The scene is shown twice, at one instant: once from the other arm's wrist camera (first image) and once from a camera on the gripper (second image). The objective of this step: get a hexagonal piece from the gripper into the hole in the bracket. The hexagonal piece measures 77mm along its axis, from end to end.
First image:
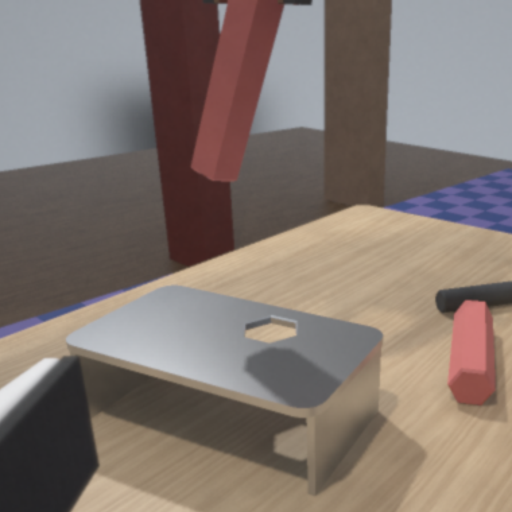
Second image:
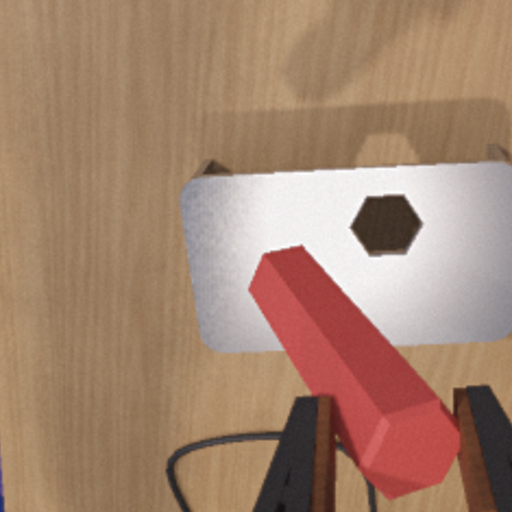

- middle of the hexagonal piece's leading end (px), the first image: [214, 170]
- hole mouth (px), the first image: [270, 328]
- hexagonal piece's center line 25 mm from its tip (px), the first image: [229, 111]
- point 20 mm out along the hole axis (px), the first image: [268, 284]
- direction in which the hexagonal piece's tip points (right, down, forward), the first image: [-0.34, 0.75, 0.56]
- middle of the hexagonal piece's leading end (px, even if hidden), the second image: [285, 278]
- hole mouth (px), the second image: [386, 225]
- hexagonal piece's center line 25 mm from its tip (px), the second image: [316, 320]
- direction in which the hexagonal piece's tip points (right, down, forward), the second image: [-0.35, -0.37, 0.86]
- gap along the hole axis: 60.6 mm
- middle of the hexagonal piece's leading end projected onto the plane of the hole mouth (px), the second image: [300, 205]
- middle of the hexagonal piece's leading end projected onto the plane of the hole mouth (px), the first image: [225, 307]
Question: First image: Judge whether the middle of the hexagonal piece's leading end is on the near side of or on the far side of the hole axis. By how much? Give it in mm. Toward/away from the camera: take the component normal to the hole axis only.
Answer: 23.7 mm to the far side
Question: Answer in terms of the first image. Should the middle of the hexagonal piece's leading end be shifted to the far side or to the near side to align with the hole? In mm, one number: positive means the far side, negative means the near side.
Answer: -23.7
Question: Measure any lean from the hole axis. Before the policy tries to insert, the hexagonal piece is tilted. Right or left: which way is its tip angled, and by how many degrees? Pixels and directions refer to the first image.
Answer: Left, 17.0 degrees
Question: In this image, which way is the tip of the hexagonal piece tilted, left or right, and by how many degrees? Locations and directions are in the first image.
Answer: Left, 17.0 degrees
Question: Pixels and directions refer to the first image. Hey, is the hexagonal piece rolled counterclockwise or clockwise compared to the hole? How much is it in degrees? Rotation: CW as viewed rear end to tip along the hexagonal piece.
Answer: 1.4 degrees counterclockwise
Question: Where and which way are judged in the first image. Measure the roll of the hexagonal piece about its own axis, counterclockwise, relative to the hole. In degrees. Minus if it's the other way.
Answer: 1.4
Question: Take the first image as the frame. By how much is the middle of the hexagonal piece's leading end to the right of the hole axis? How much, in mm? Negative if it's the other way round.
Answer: -18.5
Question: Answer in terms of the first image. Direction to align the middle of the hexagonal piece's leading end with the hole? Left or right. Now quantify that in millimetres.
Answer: 18.5 mm right
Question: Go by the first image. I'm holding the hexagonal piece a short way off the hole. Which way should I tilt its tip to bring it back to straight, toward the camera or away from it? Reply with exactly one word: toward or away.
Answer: toward
